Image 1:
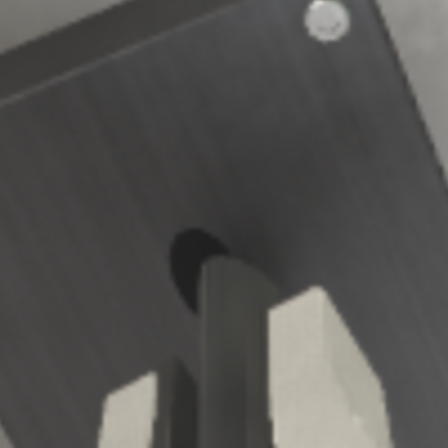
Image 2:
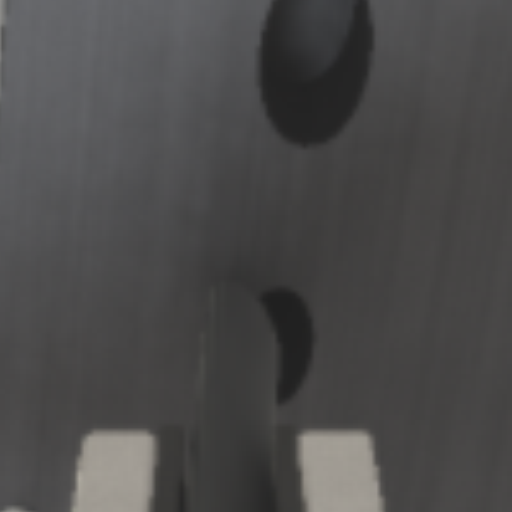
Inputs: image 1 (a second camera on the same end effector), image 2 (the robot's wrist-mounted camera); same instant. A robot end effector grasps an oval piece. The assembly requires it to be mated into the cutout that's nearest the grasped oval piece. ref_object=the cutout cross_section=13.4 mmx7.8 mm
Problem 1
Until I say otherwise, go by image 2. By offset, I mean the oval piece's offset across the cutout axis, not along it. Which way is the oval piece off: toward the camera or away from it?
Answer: Toward the camera, 2.9 mm.

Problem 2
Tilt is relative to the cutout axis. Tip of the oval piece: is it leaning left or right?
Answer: Right.

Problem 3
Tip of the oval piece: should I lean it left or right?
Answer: Left.

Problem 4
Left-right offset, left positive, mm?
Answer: 3.3 mm

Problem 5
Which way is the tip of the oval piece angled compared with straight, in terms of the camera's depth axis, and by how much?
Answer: Toward the camera, 2°

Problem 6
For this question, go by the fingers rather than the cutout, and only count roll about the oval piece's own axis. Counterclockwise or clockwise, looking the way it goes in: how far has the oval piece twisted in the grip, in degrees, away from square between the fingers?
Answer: counterclockwise, 23 degrees

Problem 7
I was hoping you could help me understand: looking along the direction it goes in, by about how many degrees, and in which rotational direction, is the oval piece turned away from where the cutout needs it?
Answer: 30° counterclockwise

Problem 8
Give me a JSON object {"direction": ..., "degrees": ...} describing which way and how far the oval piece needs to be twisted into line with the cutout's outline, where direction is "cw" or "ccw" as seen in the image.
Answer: {"direction": "cw", "degrees": 30}

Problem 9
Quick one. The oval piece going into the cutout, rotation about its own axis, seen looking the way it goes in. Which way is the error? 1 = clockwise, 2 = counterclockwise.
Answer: 2
